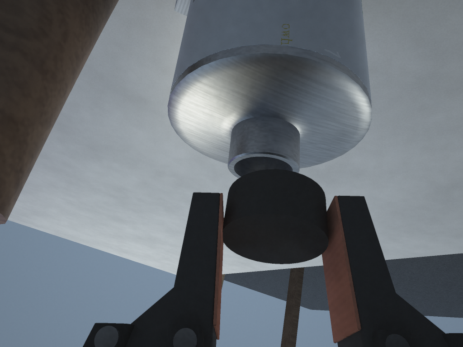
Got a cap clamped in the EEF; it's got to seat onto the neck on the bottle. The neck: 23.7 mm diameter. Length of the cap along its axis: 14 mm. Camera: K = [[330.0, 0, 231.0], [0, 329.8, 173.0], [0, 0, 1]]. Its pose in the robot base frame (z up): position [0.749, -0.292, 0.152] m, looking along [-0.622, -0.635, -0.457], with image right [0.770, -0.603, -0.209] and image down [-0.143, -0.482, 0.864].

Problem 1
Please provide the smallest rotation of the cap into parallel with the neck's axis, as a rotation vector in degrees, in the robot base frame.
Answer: [11, -7, -1]
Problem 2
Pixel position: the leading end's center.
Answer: (275, 199)
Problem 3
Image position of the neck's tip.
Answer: (263, 170)
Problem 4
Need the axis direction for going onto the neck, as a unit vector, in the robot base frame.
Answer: [-0.06, 0.11, -0.99]
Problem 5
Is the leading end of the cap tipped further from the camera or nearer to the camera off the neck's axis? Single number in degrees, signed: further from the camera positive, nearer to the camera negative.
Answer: 13.4
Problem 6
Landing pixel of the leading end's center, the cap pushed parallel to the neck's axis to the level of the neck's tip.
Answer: (277, 162)
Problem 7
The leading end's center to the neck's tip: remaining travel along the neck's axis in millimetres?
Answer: 12.2 mm
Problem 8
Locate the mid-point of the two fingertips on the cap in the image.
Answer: (274, 211)
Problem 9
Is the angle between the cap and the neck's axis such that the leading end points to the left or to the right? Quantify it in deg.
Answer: right, 0.4 degrees
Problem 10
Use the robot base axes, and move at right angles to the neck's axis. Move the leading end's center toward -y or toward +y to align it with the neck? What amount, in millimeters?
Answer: -y, 2.7 mm
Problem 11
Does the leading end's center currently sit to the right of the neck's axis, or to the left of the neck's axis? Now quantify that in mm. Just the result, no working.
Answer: right, 4.4 mm
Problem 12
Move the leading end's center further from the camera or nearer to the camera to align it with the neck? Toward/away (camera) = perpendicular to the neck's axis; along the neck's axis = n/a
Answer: further
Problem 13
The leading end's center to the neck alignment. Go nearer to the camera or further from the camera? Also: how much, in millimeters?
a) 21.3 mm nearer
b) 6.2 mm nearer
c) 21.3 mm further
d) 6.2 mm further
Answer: d
